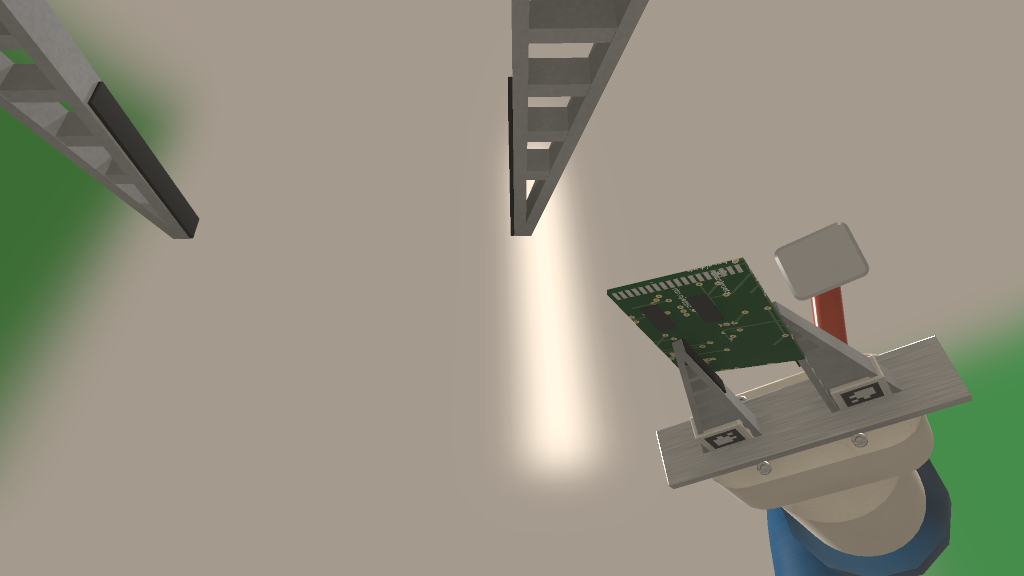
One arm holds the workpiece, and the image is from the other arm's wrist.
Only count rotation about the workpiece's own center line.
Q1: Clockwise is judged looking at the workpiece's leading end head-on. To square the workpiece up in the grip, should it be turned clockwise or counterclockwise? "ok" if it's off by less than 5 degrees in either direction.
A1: counterclockwise
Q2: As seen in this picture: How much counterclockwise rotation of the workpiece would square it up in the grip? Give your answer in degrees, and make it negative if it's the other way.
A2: 14.0
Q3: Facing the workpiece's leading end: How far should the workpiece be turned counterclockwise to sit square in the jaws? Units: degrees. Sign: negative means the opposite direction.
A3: 14.0
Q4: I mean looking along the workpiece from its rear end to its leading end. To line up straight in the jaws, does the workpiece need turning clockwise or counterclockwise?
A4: clockwise
